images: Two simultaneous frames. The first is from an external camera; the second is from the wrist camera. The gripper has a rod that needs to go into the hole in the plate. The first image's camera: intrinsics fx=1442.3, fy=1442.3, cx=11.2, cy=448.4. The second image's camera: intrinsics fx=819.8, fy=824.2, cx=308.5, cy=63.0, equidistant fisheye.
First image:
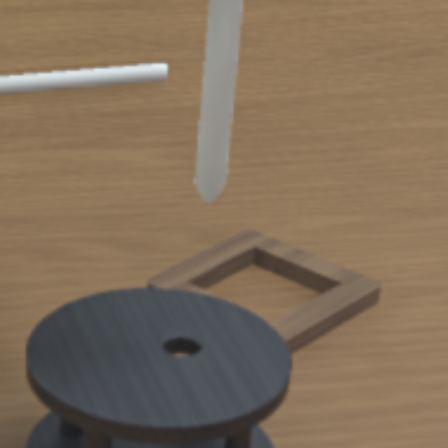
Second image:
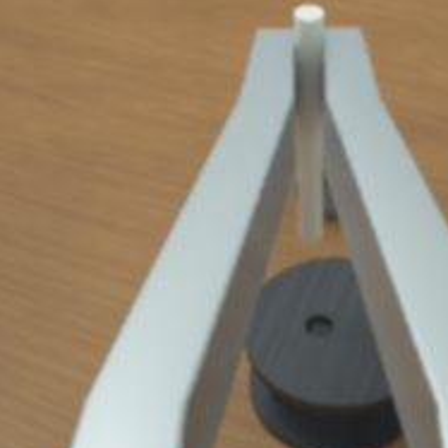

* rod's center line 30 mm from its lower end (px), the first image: (223, 35)
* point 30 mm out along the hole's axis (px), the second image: (320, 247)
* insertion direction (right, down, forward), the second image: [0.00, 0.83, 0.56]
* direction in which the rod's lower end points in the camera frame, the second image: [0.00, 0.83, 0.56]
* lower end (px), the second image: (310, 242)
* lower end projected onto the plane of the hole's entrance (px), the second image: (310, 320)
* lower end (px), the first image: (208, 200)
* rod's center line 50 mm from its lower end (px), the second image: (309, 68)
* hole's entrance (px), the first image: (181, 345)
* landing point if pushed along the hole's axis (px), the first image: (196, 345)
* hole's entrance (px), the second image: (319, 324)
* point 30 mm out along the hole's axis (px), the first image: (193, 201)
